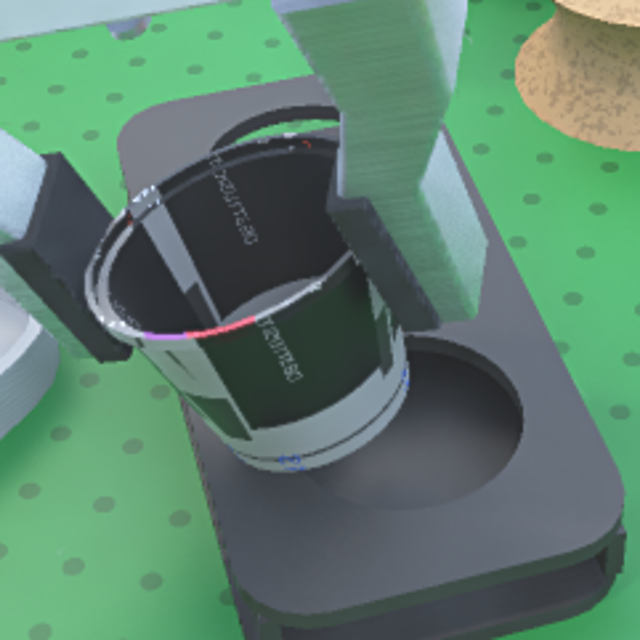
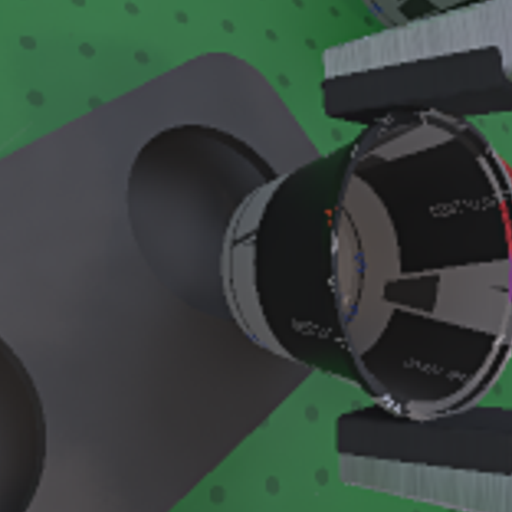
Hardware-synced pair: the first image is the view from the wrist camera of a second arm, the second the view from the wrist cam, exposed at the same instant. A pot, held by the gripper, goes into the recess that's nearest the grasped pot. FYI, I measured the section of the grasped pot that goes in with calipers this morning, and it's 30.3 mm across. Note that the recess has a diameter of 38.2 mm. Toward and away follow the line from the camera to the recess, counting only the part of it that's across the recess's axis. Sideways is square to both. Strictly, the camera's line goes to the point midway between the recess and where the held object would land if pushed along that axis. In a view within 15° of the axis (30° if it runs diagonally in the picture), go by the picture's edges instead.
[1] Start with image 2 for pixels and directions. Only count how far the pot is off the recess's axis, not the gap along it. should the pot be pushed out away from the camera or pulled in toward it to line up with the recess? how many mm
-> pulled in toward the camera, 1.2 mm

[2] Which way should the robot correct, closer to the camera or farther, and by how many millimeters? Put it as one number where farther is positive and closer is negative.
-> -1.2 mm

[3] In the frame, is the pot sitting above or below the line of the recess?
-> Below

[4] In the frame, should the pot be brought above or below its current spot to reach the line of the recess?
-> Above

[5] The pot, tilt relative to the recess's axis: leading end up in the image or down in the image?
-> up

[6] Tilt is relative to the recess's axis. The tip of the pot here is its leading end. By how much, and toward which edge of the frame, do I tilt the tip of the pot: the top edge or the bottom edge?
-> 15.6° toward the bottom edge
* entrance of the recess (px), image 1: x=404, y=418
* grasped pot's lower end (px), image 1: x=316, y=399
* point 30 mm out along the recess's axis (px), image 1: x=398, y=279
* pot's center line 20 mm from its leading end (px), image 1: x=268, y=304
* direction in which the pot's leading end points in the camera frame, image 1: [0.30, 0.70, 0.65]
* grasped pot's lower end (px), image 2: x=291, y=267
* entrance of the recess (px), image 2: x=219, y=218
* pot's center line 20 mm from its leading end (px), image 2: x=373, y=264
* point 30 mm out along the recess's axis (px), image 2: x=325, y=148
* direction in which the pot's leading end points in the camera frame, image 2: [-0.42, -0.02, 0.91]
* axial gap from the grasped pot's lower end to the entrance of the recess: 8.6 mm
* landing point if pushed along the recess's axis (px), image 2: x=262, y=282
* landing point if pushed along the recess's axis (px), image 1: x=320, y=436
